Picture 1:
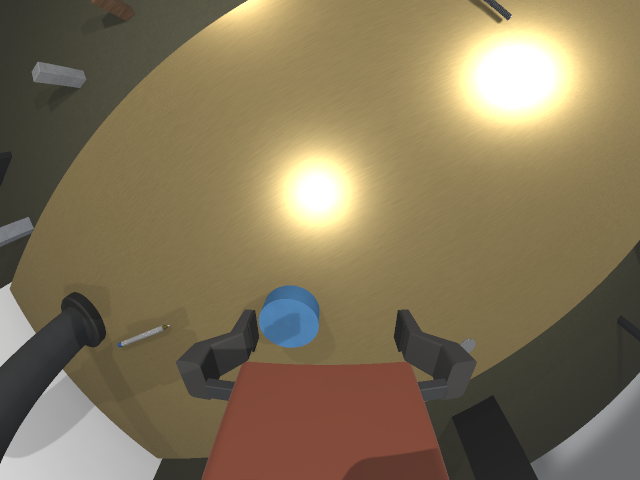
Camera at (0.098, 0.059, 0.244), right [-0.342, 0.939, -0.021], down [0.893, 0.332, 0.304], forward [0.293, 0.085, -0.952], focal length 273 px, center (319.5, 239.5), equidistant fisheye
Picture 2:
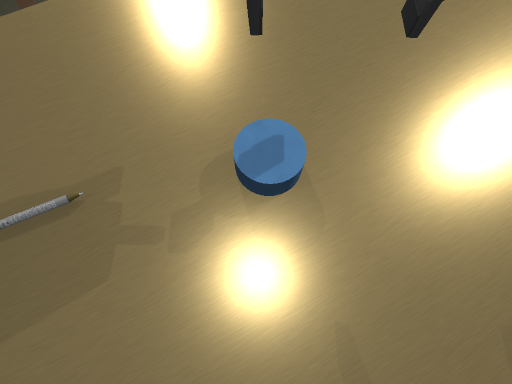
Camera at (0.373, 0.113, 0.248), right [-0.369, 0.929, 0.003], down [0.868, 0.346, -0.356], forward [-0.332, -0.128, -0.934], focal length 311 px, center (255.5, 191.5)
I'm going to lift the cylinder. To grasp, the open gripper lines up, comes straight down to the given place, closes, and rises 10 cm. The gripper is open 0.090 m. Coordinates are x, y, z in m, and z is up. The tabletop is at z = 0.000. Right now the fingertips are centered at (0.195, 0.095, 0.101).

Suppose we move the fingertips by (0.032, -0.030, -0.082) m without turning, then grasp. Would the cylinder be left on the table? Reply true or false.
true

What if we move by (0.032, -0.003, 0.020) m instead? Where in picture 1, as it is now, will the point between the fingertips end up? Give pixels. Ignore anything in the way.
(303, 378)

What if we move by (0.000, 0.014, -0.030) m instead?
(344, 308)

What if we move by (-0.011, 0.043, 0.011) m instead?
(397, 339)

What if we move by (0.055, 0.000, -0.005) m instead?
(300, 375)
